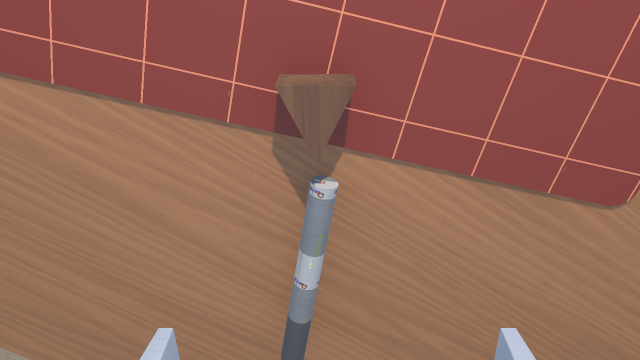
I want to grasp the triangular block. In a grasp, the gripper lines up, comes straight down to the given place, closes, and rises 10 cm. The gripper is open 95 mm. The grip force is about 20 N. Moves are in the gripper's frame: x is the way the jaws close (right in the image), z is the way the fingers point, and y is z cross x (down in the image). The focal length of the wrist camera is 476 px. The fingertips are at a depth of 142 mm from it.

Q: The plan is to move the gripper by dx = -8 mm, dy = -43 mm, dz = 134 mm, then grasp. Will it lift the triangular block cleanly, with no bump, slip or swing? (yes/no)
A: yes

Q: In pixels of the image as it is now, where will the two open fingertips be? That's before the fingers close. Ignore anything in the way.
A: (223, 81) and (411, 78)

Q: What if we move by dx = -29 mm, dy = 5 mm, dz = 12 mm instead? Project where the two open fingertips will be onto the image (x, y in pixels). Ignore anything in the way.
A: (102, 330) and (392, 329)

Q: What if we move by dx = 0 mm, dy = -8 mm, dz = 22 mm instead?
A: (191, 276) and (480, 275)

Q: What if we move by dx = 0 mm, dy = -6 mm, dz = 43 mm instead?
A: (207, 245) and (463, 244)
